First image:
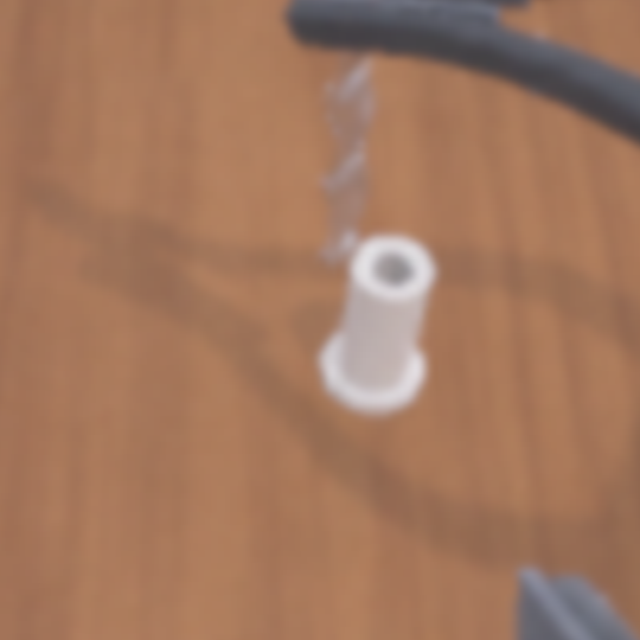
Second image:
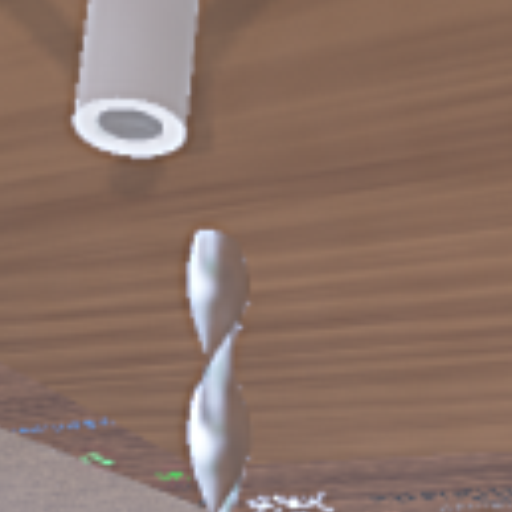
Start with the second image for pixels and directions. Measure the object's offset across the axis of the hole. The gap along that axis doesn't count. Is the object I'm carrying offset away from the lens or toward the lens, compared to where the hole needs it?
It's offset away from the lens.
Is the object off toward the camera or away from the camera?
away from the camera
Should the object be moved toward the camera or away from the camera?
toward the camera
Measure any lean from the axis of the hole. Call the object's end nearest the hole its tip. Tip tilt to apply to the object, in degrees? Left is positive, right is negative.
-5°
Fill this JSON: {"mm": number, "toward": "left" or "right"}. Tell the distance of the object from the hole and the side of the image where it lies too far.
{"mm": 10.6, "toward": "right"}
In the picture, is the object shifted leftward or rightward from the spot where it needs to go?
It's shifted rightward.
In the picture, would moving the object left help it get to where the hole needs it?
Yes
